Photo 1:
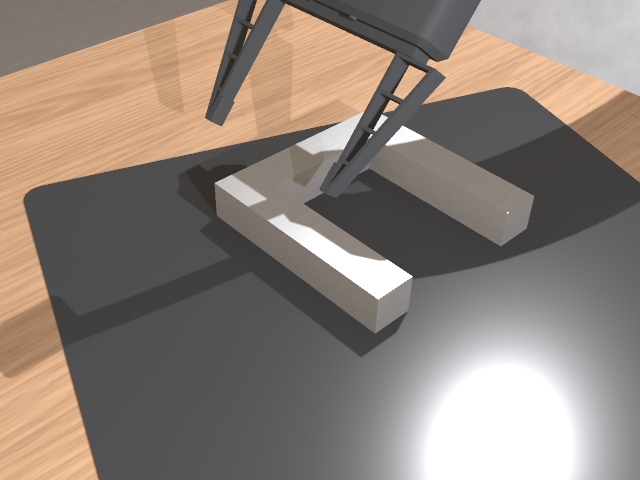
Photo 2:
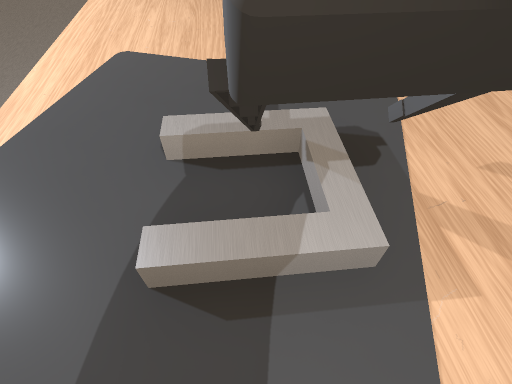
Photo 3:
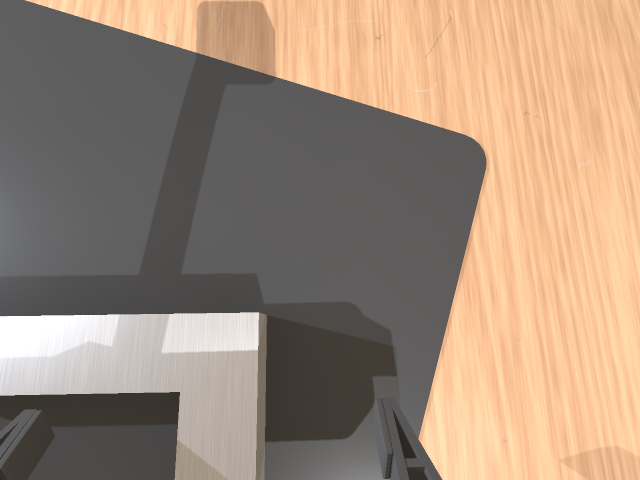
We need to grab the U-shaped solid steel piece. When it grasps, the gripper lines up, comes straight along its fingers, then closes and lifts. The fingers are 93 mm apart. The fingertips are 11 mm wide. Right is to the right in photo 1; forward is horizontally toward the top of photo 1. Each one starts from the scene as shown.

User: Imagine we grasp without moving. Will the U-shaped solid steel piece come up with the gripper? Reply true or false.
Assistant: false

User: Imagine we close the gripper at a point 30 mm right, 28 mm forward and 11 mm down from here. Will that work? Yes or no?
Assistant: No

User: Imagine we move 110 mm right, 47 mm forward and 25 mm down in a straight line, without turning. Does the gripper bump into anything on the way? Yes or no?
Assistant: Yes

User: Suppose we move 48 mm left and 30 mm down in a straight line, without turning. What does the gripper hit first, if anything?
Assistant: The U-shaped solid steel piece
